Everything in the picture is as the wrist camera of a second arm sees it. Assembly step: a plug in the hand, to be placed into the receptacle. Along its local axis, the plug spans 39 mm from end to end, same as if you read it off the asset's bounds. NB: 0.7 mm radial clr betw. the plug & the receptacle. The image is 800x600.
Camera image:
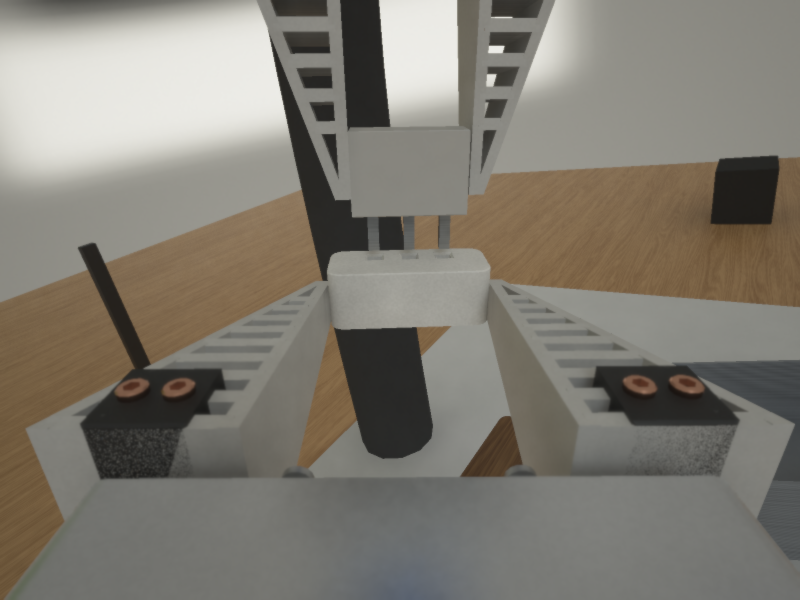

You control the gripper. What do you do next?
It's lined up and straight, so slide it straight in.

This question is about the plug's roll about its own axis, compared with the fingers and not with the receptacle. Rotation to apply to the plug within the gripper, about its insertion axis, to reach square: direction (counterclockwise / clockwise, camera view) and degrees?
counterclockwise, 5°

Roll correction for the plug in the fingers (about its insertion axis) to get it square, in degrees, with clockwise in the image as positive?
-5°

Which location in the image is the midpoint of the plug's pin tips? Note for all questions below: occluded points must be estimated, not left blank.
(408, 248)

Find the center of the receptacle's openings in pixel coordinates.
(409, 256)

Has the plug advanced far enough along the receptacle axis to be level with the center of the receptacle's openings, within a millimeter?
no

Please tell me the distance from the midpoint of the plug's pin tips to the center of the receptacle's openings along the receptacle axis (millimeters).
2.8

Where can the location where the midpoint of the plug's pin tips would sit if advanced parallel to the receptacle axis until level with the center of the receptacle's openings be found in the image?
(409, 255)
